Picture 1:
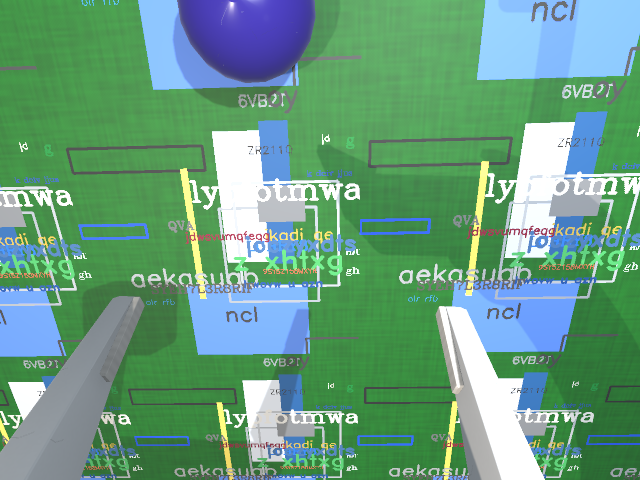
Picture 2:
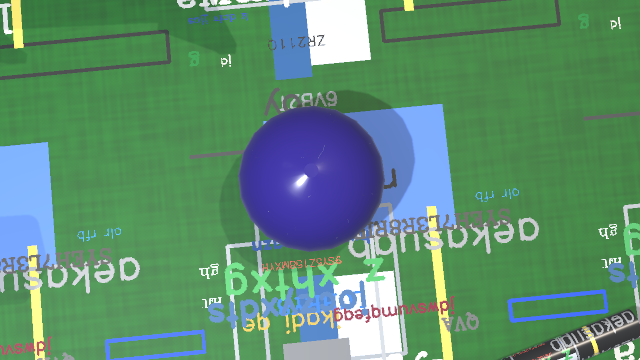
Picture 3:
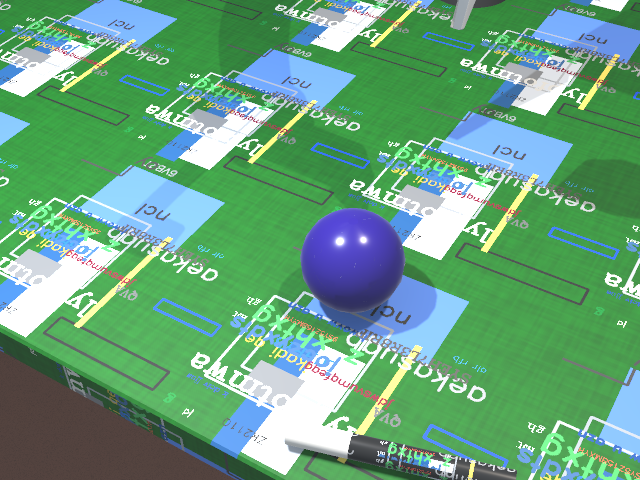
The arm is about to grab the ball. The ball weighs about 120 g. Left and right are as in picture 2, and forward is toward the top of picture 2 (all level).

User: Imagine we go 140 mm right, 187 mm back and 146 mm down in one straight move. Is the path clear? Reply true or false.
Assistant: true
